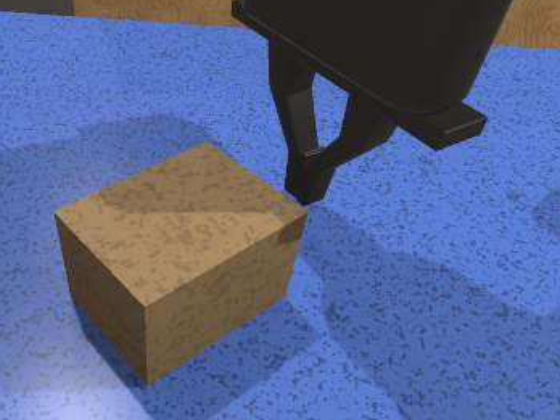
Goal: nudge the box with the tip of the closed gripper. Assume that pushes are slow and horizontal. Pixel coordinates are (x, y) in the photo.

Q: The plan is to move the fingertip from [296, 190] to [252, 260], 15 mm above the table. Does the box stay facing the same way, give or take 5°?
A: No.
